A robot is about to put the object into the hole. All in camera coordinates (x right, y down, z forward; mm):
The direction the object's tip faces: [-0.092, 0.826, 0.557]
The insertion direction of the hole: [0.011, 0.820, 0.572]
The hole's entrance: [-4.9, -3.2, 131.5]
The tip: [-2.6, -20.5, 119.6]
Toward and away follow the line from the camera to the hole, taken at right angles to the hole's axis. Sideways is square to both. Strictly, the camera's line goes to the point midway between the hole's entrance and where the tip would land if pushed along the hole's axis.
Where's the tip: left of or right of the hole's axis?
right
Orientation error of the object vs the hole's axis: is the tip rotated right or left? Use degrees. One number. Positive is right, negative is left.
-6
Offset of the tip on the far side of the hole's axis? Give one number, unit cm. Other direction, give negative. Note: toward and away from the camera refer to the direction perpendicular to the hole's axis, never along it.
0.01
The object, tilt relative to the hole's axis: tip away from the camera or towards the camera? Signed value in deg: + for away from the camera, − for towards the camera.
-1
